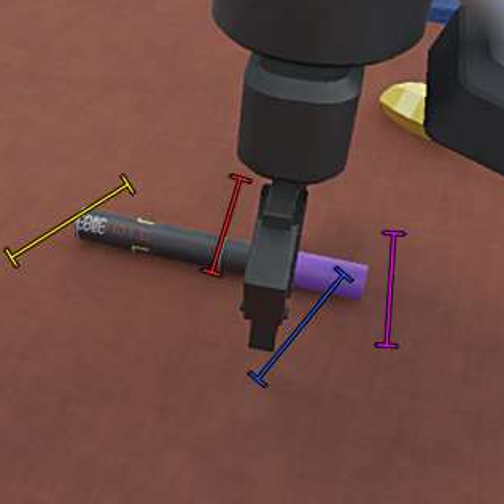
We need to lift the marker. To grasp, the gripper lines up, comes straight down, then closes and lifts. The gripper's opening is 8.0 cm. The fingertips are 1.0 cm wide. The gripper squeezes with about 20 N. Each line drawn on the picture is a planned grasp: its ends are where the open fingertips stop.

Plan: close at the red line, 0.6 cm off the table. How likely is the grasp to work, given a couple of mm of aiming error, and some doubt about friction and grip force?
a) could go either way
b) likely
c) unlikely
b
